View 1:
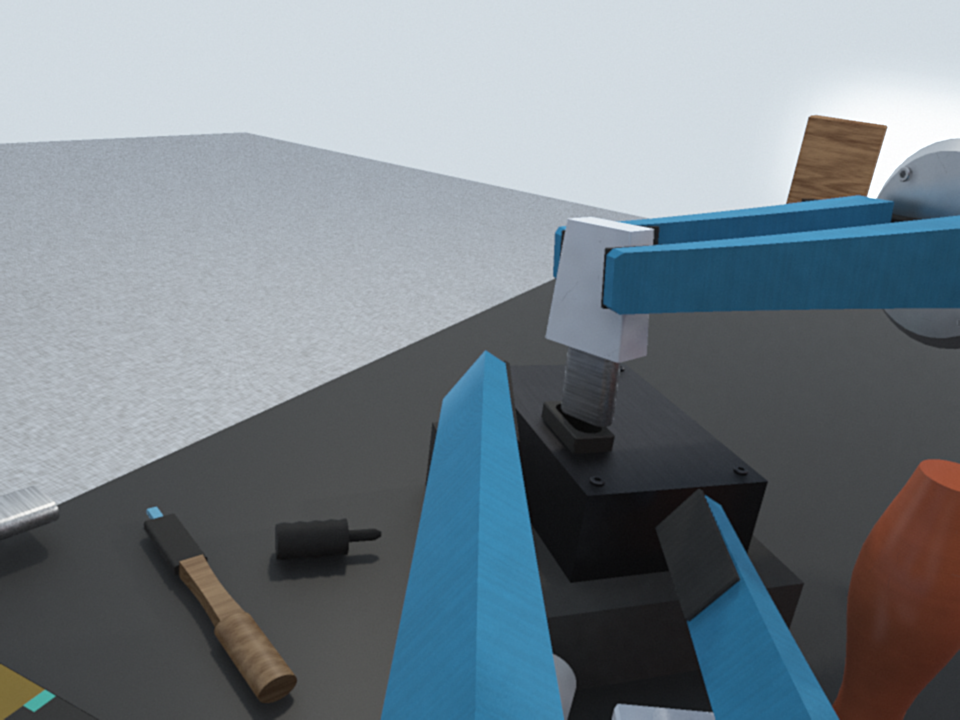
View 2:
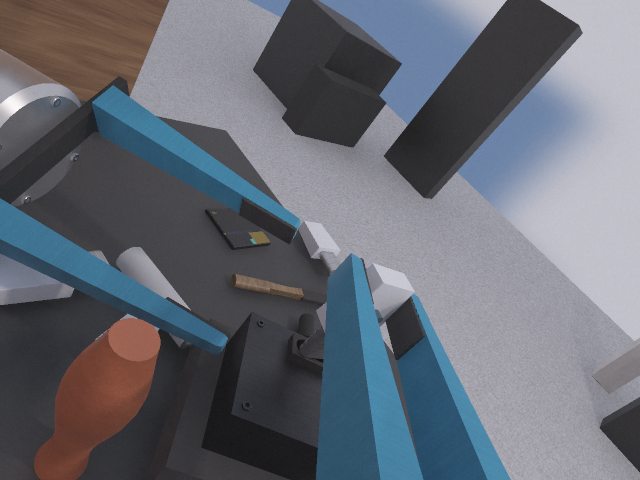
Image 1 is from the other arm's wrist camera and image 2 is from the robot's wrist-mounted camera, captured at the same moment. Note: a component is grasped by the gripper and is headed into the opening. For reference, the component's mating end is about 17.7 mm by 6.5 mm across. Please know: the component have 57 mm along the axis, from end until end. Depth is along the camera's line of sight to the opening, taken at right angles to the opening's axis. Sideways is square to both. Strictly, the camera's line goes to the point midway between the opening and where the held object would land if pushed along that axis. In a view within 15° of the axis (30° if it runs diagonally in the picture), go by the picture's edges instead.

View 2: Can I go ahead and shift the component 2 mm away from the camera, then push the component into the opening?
Not yet. Swing the component's rear end 3 degrees left and 3 degrees toward the camera, pivoting on its tip. Twist it 24 degrees clockwise, as seen from its rear end. Then make that move, and guide it straight in.
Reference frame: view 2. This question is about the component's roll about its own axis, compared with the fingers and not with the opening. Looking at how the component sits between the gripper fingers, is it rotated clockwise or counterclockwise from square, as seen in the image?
Counterclockwise
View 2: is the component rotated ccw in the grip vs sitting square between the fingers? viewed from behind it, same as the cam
yes
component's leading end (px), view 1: [586, 416]
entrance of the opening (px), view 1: [578, 417]
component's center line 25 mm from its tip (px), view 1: [596, 335]
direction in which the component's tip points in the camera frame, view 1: [-0.07, 0.95, 0.31]
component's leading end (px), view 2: [312, 352]
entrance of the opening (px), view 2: [314, 351]
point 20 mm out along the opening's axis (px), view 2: [337, 326]
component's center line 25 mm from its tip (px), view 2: [346, 322]
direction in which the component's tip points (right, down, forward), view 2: [-0.61, 0.67, 0.43]
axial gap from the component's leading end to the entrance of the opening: 1 mm
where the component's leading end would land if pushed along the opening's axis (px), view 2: [311, 353]
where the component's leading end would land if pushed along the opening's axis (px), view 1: [585, 419]
